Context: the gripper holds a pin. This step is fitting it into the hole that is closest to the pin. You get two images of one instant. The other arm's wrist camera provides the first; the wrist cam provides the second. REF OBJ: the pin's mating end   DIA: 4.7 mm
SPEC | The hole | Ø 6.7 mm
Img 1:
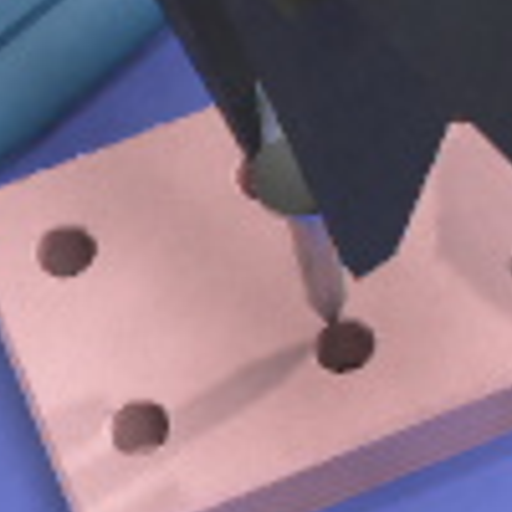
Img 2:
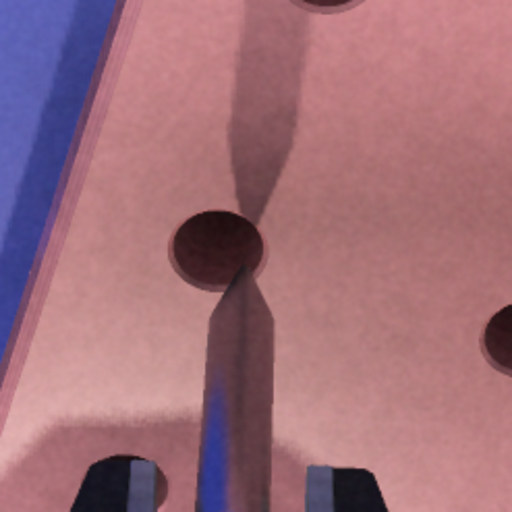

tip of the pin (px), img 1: (332, 324)
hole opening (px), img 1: (342, 344)
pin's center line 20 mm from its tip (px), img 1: (314, 236)
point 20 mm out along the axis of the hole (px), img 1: (324, 258)
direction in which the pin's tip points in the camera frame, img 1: [0.03, 0.42, 0.90]
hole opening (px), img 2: (217, 251)
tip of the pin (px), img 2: (244, 268)
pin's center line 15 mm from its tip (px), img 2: (238, 396)
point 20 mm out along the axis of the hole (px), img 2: (205, 422)
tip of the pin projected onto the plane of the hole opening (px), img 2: (245, 256)
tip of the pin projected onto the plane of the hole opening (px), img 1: (334, 330)

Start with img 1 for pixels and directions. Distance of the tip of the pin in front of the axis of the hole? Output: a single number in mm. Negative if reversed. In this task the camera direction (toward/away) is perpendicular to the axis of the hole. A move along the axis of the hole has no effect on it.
-2.0

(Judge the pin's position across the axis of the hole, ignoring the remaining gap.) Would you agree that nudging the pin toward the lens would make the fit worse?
No

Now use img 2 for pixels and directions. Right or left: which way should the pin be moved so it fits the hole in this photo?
left
